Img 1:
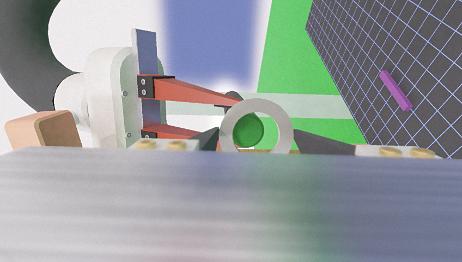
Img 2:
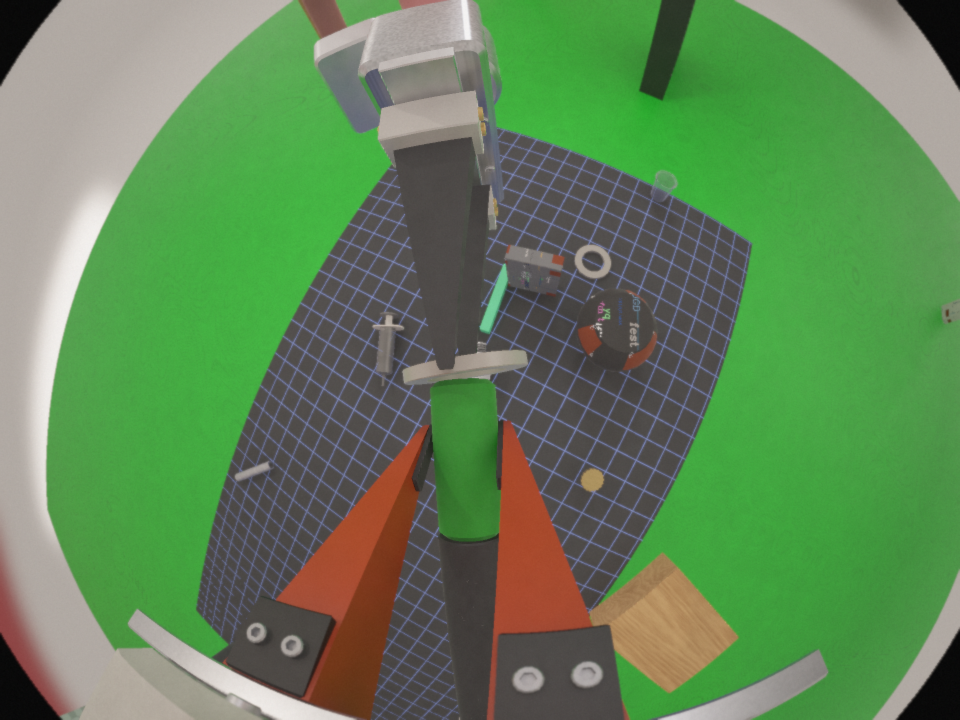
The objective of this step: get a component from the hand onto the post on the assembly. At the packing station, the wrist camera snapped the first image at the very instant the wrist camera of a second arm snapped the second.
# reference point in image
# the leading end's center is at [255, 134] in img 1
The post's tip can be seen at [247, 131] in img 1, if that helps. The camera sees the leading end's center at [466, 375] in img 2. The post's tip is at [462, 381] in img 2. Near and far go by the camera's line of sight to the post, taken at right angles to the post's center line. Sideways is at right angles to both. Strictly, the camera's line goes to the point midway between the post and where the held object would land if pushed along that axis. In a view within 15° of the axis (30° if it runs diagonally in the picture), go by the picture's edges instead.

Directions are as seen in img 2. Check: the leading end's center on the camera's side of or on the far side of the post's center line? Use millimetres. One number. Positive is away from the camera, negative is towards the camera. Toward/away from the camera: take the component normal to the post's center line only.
4.6
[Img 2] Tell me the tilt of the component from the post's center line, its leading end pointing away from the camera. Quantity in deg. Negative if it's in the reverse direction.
4.0
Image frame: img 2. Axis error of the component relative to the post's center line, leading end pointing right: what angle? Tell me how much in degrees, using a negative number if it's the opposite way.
5.7
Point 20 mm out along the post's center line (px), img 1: [251, 141]
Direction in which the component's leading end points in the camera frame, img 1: [0.02, -0.17, 0.99]
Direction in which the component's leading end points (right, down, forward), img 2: [0.16, 0.98, -0.10]
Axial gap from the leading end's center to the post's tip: 2.8 mm
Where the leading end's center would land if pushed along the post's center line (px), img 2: [466, 383]
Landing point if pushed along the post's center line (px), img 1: [254, 133]
